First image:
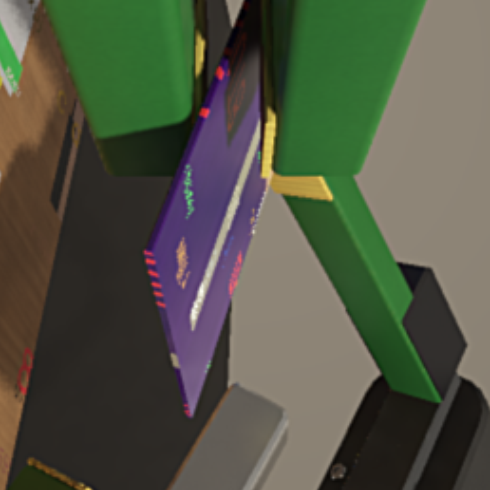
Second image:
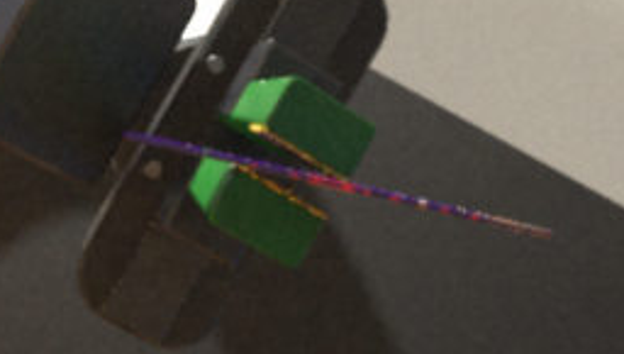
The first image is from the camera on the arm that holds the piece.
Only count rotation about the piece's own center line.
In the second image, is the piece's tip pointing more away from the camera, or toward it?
Toward
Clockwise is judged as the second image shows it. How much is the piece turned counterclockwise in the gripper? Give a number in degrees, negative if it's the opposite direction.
18
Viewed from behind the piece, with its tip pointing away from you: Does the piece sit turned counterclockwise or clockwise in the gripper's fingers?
Clockwise
